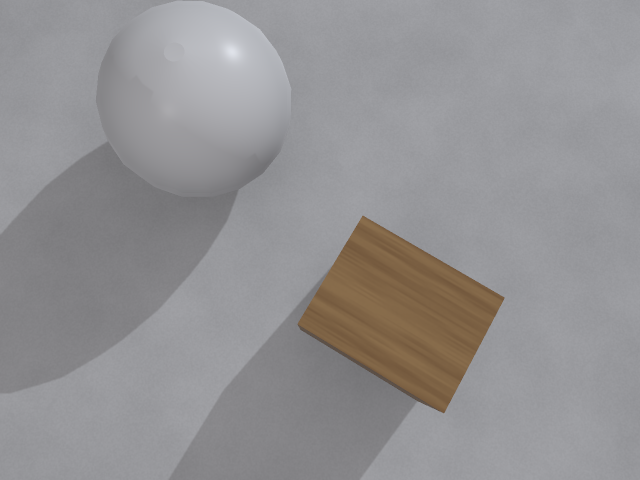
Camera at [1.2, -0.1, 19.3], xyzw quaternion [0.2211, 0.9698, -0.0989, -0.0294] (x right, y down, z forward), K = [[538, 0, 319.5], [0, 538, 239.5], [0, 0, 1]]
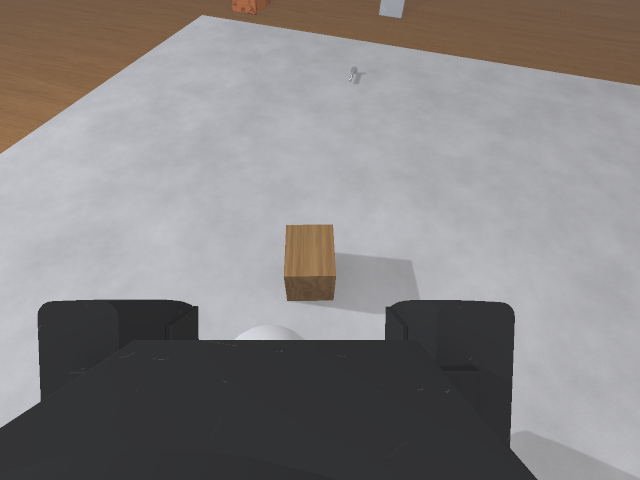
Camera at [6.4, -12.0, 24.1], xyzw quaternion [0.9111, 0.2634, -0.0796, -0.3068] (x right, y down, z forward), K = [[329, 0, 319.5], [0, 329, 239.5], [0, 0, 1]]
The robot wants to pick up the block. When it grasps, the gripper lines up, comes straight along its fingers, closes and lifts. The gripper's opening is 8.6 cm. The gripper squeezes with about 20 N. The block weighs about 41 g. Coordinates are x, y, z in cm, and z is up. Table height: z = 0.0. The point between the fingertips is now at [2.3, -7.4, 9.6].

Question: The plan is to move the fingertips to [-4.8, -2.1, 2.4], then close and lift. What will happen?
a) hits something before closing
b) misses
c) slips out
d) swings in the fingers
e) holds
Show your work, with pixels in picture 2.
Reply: Open fingertips: [206, 259] and [316, 259]
Their height above the table: 2.4 cm
Way in: a finger hits the block at [325, 276].
Answer: a
